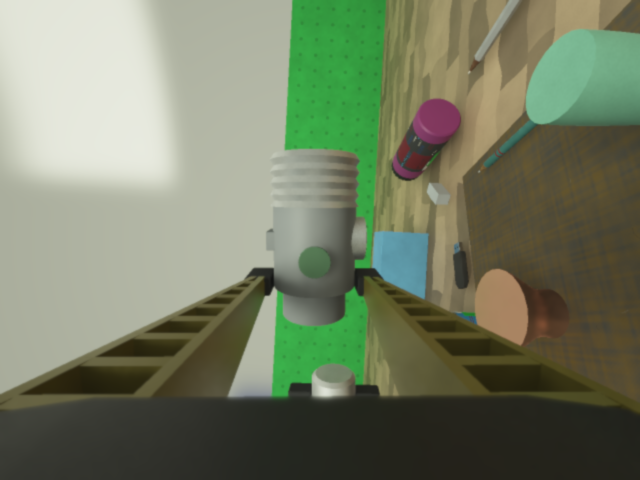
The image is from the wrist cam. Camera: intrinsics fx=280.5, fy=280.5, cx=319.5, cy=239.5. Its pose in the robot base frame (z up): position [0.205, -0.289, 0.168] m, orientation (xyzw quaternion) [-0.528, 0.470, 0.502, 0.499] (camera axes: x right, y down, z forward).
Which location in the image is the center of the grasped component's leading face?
x=314, y=312
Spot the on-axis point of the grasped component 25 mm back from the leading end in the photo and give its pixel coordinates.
x=314, y=257
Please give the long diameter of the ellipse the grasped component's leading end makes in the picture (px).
62
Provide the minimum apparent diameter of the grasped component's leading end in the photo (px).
25
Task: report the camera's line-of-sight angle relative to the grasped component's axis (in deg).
67
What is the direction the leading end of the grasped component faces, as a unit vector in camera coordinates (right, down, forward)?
[-0.01, 0.99, 0.15]
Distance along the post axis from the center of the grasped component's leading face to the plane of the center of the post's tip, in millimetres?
26.3 mm
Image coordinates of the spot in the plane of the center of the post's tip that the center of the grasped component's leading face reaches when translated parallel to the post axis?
x=314, y=369
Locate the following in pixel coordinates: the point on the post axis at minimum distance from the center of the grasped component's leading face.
x=333, y=314
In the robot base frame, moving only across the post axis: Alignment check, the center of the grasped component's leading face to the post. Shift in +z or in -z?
-z
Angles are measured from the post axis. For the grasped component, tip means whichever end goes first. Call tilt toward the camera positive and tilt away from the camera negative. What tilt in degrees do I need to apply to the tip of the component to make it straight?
+5°
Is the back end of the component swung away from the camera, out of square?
No
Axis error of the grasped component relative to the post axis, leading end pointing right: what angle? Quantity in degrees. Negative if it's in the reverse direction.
-1
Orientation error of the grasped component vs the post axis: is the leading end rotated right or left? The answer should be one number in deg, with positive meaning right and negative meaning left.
-1
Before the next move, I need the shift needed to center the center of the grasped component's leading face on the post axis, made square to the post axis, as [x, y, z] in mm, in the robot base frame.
[0.5, -3.2, -8.4]
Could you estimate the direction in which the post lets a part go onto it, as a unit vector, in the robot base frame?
[-1.00, 0.00, -0.06]
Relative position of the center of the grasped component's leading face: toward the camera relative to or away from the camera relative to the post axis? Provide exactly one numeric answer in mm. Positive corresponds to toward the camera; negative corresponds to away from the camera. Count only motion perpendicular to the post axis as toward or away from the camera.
-3.1
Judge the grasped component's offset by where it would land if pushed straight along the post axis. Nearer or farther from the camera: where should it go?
nearer
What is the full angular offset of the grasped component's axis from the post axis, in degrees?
5
